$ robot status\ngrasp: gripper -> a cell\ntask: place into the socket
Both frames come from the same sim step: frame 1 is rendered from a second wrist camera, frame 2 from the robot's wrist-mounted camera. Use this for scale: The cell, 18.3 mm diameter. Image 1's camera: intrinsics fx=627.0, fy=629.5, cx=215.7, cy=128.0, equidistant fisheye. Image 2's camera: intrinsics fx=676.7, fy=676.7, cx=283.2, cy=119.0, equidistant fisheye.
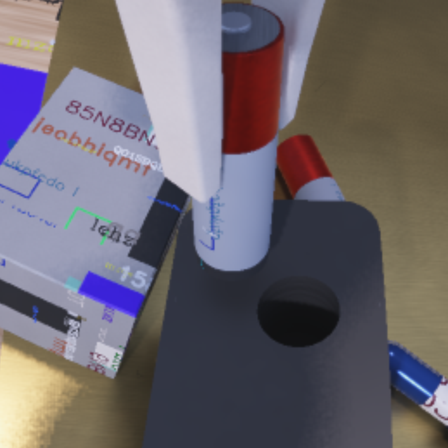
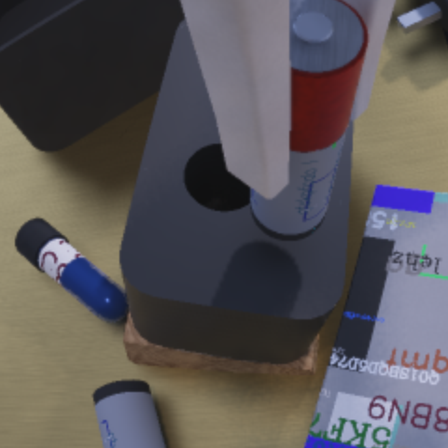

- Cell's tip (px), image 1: [231, 251]
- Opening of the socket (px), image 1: [298, 310]
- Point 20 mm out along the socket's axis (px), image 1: [299, 266]
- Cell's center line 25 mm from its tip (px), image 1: [232, 182]
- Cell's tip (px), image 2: [288, 207]
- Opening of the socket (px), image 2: [223, 176]
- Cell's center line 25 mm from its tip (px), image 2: [295, 155]
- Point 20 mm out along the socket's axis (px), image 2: [228, 133]
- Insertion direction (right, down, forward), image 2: [-0.14, 0.57, 0.81]
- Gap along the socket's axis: 9.2 mm
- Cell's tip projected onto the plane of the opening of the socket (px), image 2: [283, 223]
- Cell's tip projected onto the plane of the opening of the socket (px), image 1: [234, 272]

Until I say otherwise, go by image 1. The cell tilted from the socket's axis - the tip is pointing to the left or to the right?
Left

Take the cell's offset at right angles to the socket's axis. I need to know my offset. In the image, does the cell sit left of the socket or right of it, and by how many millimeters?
Left of it, 15.8 mm

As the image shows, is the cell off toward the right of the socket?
No

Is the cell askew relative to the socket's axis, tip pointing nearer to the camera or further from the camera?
Nearer

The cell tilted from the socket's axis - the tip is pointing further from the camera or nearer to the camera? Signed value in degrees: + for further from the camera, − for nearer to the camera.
-2

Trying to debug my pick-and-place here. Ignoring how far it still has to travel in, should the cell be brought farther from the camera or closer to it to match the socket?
Closer

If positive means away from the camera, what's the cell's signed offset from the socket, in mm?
+12.6 mm

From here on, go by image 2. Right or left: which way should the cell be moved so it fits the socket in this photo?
left

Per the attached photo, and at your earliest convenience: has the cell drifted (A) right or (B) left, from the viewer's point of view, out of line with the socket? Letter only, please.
A
